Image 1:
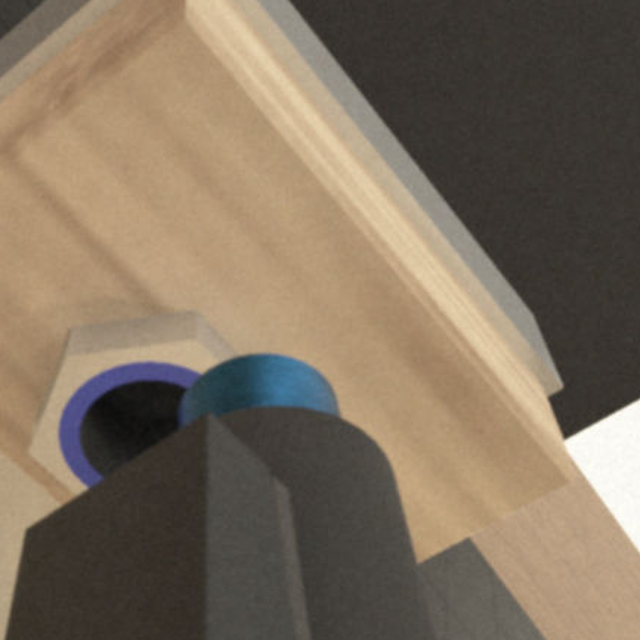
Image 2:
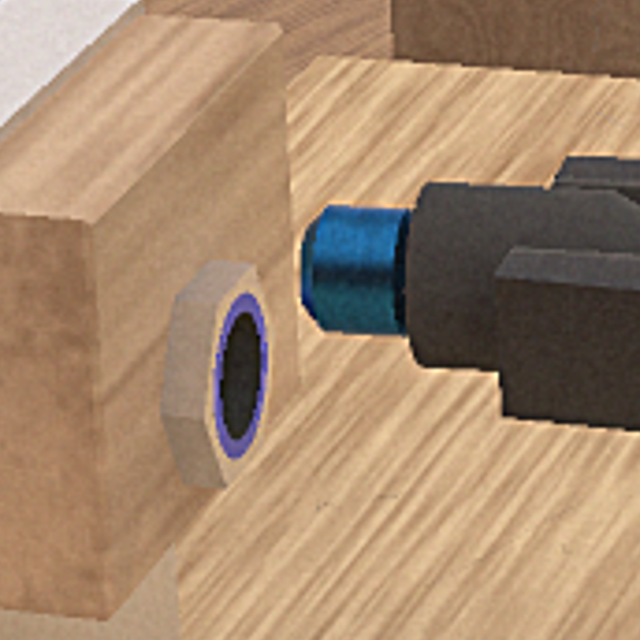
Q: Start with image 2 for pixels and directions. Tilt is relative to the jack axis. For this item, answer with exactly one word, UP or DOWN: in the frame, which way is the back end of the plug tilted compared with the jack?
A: UP
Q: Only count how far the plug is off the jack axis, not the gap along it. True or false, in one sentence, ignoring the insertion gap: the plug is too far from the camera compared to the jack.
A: False, it is not too far from the camera.
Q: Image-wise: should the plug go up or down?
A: Down
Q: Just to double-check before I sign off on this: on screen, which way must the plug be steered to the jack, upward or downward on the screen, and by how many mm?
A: Downward, 13.6 mm
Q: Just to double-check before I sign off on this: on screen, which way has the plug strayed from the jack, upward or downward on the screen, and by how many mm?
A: Upward, 13.6 mm
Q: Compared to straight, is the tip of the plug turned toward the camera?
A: Yes
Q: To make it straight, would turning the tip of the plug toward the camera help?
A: No
